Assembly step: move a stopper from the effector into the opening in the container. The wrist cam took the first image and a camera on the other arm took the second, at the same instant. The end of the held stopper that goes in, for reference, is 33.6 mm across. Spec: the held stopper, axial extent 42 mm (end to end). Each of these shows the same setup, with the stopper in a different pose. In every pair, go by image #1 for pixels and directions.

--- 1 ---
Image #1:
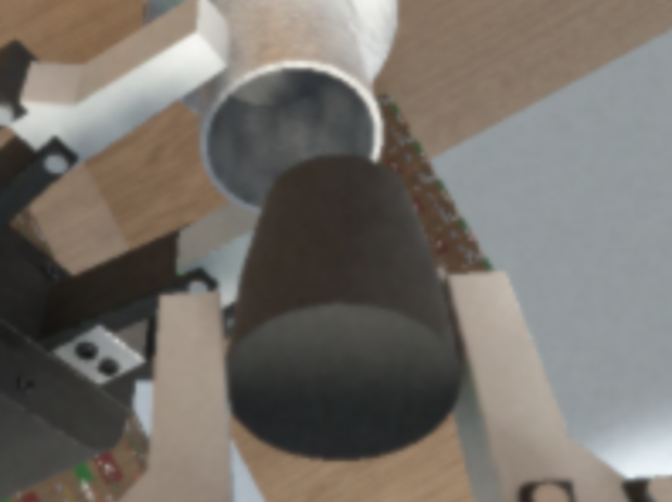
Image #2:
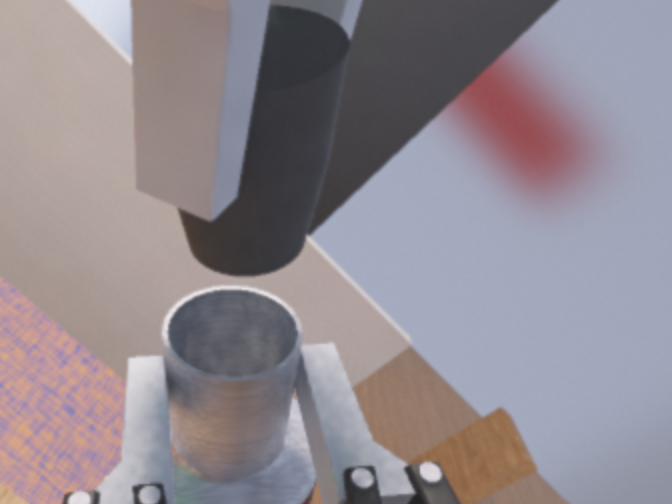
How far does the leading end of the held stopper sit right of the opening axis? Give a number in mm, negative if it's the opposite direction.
5.9

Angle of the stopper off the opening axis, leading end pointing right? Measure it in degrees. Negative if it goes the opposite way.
6.6

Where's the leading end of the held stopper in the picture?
(337, 217)

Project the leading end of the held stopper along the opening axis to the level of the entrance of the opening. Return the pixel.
(321, 141)

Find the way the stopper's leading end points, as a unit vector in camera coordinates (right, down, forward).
[0.05, -0.72, 0.70]

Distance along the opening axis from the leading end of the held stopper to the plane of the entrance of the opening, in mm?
24.3 mm

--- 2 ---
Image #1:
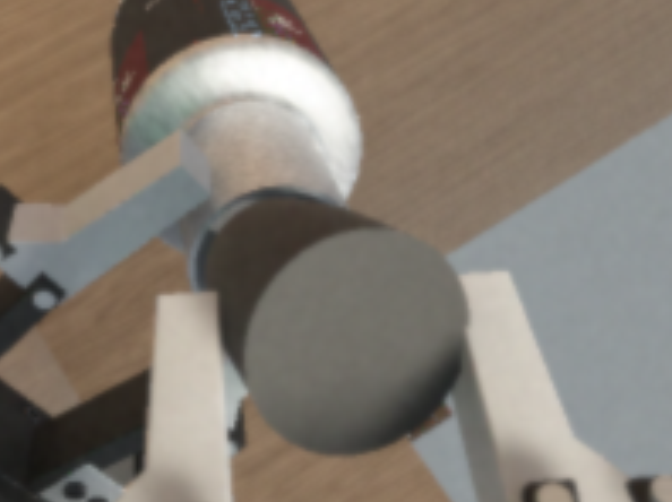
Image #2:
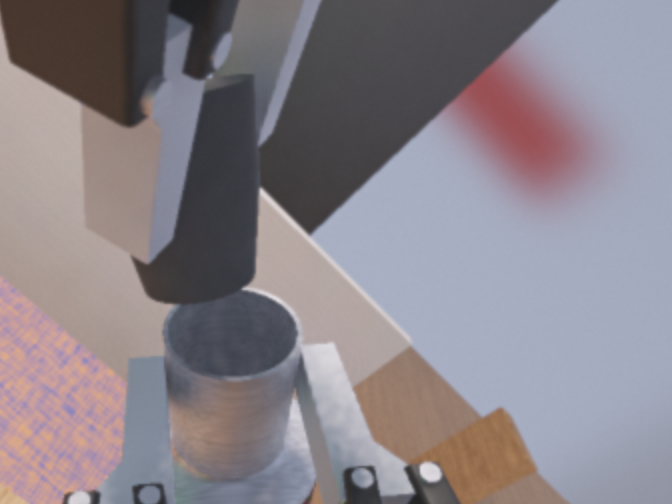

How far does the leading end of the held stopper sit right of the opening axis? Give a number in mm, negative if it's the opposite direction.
-0.4

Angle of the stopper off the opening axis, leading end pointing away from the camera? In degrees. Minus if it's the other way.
12.5

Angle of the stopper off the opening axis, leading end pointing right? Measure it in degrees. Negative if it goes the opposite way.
-11.6

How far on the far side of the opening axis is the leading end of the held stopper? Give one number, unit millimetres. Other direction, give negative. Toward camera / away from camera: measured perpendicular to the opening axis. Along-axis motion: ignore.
-8.5

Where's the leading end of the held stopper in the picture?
(276, 269)

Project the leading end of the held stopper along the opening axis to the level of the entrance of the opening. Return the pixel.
(264, 231)

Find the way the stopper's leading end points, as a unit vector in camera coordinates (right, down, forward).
[-0.28, -0.34, 0.90]

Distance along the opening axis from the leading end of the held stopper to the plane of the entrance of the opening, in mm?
14.4 mm

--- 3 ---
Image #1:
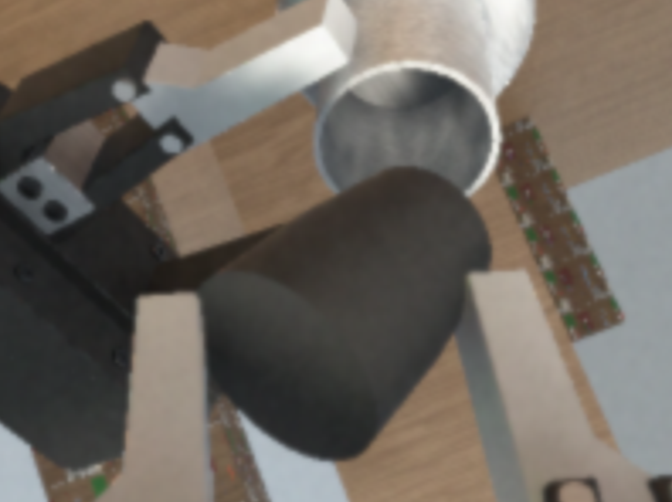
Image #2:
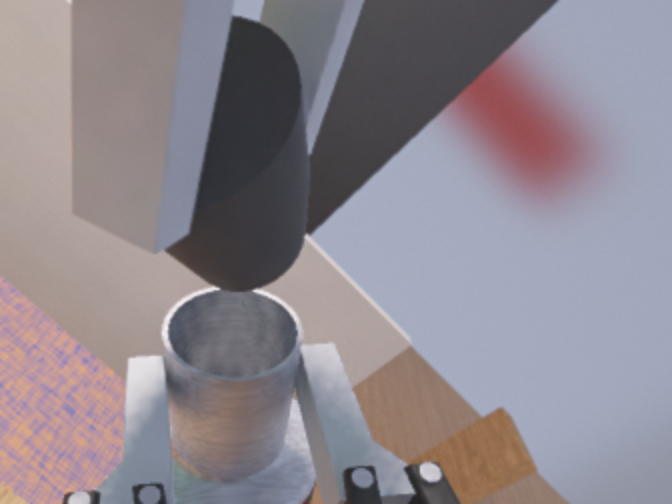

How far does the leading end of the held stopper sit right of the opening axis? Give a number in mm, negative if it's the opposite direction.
2.6

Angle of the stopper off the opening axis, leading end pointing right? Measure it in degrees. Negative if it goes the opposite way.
32.3

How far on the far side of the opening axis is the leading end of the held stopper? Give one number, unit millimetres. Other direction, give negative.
1.2

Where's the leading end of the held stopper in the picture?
(422, 235)

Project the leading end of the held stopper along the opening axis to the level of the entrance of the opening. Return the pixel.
(418, 150)

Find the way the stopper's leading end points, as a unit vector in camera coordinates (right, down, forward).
[0.62, -0.56, 0.55]

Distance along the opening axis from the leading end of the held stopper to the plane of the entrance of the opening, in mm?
26.8 mm

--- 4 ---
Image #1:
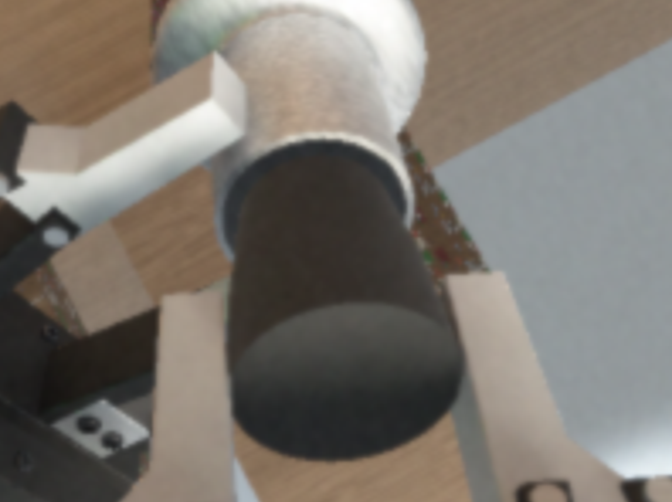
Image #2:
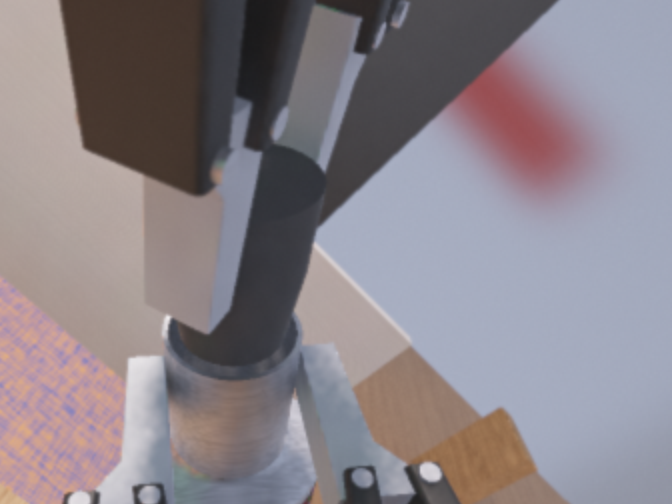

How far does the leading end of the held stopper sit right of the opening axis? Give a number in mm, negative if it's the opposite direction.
0.0

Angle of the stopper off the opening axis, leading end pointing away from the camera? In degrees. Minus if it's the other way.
0.0

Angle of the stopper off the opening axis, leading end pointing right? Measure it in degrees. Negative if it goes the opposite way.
0.0

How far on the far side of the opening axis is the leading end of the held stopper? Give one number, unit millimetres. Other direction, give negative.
0.0

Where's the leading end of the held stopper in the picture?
(314, 218)

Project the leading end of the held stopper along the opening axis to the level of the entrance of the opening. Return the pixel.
(314, 217)

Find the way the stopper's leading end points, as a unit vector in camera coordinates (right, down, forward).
[-0.07, -0.71, 0.70]

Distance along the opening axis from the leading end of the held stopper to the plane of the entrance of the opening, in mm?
0.1 mm
